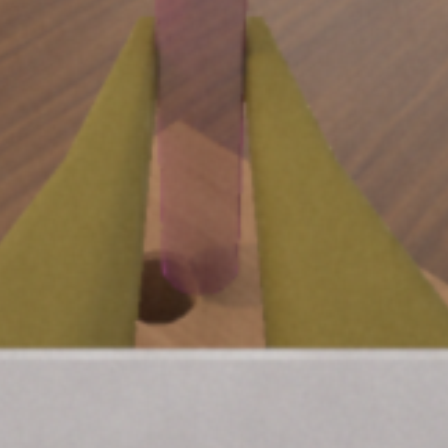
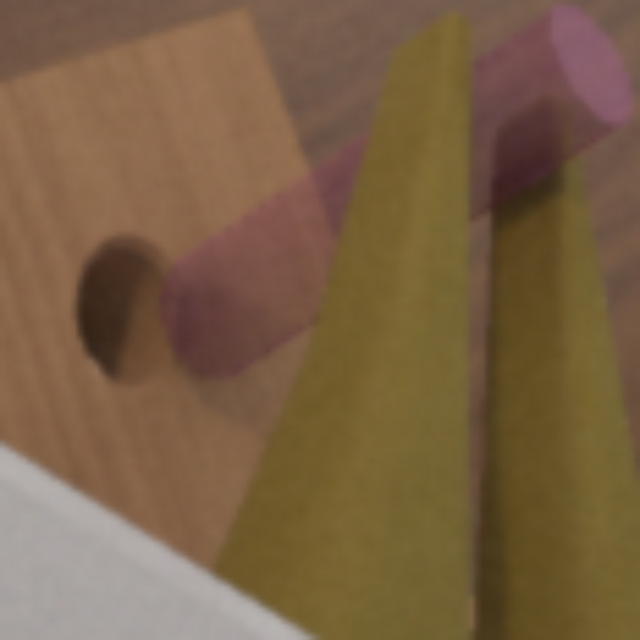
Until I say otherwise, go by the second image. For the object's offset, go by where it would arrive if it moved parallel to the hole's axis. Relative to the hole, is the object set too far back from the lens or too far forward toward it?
Too far back from the lens, 5.4 mm.

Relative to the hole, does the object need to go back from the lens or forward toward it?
Forward toward the lens, 5.4 mm.

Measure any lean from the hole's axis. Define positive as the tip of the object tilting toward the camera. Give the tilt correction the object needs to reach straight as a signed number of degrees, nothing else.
-5

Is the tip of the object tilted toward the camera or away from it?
toward

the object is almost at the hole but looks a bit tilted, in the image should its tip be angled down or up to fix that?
its tip should be angled up.

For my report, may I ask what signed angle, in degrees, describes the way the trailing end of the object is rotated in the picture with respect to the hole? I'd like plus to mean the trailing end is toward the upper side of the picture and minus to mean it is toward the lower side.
+5°

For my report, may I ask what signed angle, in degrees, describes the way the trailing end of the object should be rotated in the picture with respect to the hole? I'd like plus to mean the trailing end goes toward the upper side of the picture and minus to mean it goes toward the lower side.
-5°

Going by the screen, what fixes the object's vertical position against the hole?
Bring it higher

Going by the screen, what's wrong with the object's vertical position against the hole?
It's low
